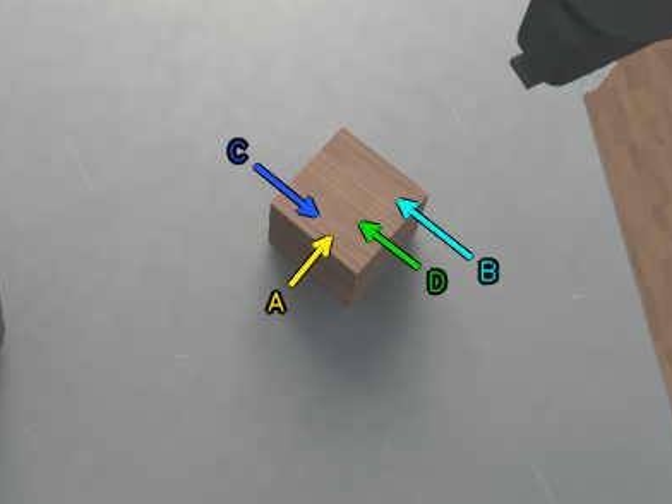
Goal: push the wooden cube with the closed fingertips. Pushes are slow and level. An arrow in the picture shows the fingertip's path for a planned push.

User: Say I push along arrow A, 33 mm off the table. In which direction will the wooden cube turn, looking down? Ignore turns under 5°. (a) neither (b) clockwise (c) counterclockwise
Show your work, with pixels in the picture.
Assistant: The push goes from (291, 284) to (328, 238).
In the picture, it goes mostly up.
The center of mass is at (345, 219).
The push's line passes through the center of mass.
Pushing up, through the center of mass, slides it with almost no turn.
Answer: a
